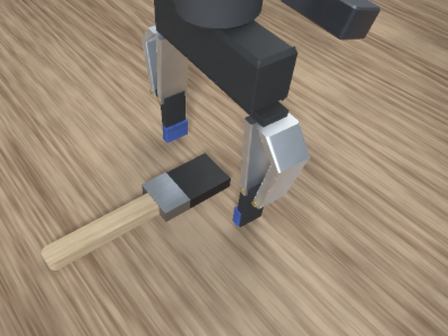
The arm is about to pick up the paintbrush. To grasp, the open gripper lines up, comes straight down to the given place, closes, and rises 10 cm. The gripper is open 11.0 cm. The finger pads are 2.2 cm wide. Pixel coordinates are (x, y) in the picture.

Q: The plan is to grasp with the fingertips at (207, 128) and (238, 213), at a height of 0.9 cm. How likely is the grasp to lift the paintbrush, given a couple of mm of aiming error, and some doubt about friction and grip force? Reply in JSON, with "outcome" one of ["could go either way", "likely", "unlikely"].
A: {"outcome": "could go either way"}
